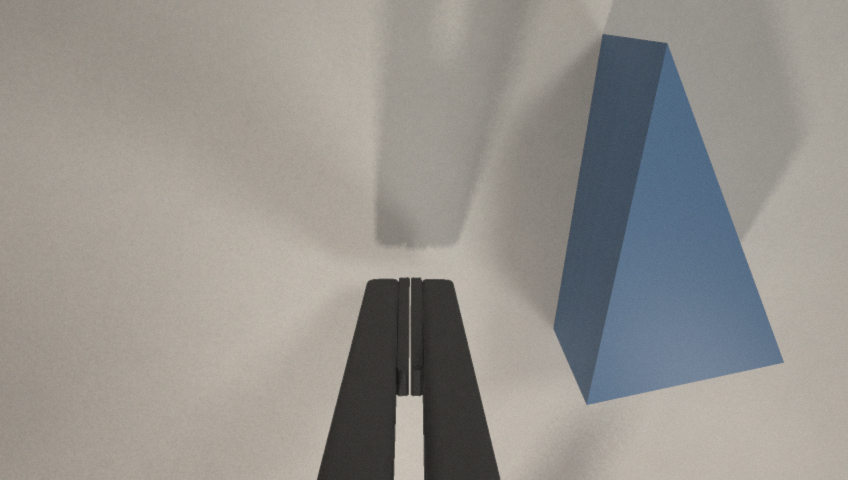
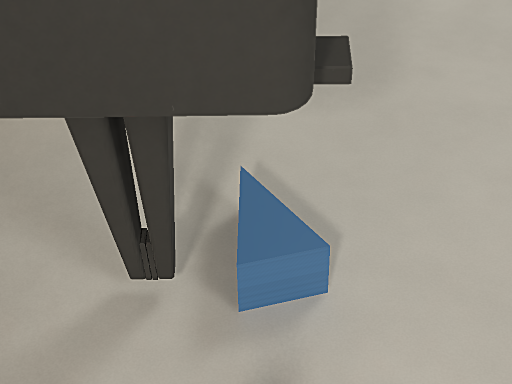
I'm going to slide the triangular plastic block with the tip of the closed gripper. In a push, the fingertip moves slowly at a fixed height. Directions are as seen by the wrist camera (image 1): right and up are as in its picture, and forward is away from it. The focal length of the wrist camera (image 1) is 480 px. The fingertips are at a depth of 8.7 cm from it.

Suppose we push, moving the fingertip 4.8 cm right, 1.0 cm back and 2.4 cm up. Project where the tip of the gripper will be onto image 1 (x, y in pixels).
(710, 148)

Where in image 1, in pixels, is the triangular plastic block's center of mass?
(647, 261)

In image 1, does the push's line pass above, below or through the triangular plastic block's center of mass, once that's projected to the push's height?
Above it

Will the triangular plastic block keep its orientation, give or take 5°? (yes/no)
no

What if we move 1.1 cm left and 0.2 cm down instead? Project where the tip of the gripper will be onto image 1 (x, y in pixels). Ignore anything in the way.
(350, 304)
